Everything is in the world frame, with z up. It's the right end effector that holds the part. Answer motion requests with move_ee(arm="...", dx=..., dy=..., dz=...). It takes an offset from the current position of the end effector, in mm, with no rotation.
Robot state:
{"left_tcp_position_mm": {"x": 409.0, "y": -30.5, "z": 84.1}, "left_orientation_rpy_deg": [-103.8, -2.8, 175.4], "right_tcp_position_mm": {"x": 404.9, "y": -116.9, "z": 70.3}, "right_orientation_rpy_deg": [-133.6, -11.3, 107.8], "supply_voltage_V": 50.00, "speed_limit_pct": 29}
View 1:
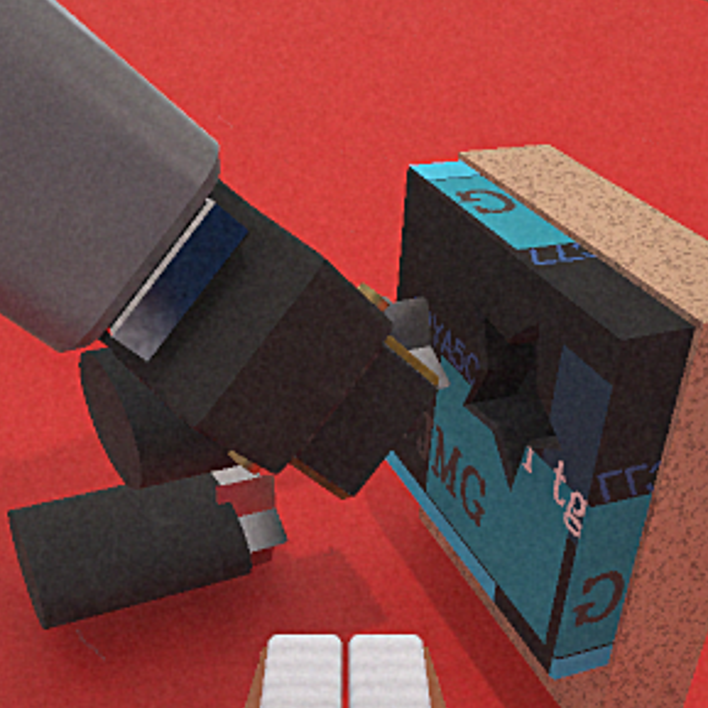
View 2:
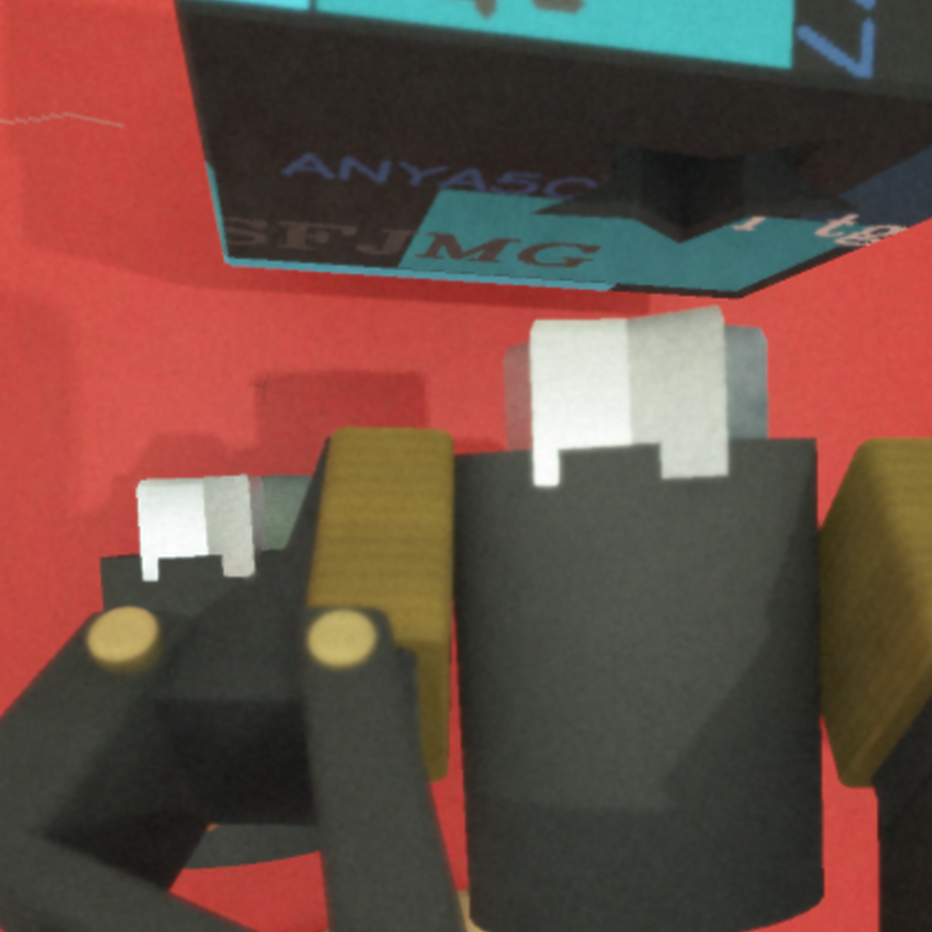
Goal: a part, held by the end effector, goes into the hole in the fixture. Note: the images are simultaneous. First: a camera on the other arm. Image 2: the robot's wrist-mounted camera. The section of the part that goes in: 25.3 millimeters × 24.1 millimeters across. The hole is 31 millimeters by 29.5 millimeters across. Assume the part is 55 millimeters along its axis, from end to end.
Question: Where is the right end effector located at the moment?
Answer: {"x": 404.9, "y": -116.9, "z": 70.3}
